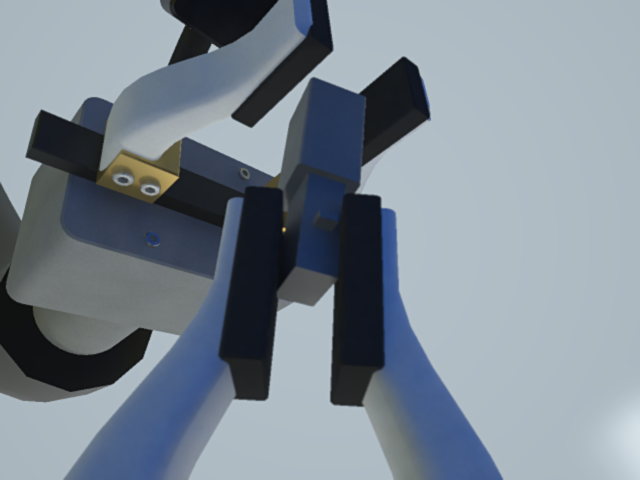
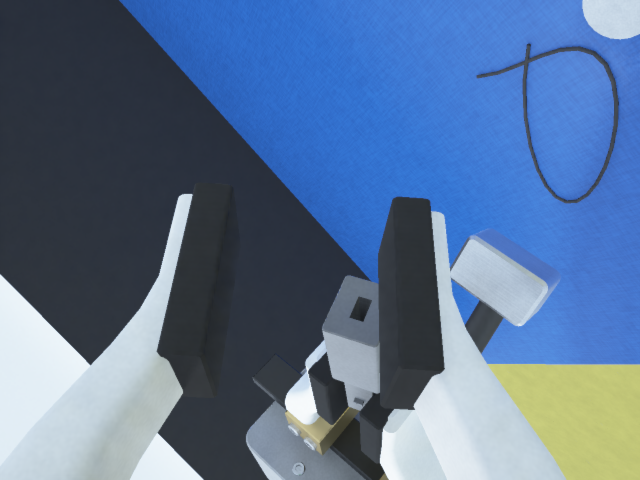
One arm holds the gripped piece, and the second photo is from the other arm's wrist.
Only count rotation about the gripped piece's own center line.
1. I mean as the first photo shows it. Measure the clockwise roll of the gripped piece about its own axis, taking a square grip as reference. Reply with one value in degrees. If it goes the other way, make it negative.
18

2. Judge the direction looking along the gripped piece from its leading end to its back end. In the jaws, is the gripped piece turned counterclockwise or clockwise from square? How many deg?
counterclockwise, 18°
